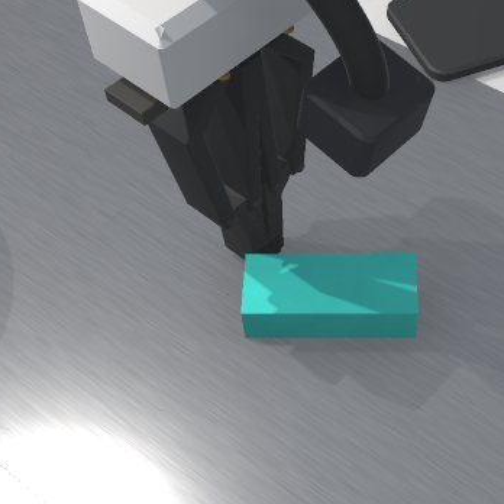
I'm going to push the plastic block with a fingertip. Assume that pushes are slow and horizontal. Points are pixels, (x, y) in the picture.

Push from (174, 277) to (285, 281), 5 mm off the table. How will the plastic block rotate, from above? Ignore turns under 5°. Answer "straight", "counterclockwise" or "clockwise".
clockwise

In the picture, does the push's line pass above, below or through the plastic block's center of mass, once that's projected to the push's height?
Above it

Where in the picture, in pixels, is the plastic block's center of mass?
(330, 295)
